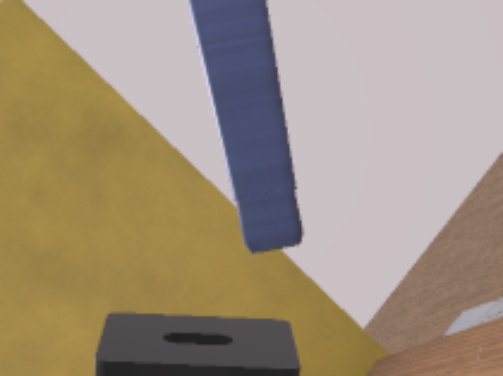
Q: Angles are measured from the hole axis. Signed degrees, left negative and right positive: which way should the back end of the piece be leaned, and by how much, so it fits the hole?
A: +14°
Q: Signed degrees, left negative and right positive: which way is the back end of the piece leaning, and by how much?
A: -14°
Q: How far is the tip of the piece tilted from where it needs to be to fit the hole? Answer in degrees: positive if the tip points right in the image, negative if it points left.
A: +14°
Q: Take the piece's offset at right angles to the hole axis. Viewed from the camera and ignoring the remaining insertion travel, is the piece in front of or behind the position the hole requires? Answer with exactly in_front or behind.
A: behind
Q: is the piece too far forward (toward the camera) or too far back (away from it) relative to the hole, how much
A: too far back, 2.5 mm
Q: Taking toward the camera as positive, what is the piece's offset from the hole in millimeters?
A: -2.5 mm
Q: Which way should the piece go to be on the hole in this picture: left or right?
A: left
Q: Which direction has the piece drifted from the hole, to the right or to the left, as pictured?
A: It has drifted to the right.
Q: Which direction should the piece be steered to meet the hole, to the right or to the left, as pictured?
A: It should be steered to the left.
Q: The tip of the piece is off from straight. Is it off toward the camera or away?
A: toward
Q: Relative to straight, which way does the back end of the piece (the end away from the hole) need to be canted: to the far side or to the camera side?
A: Camera side
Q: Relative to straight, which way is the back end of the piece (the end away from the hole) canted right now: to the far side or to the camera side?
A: Far side
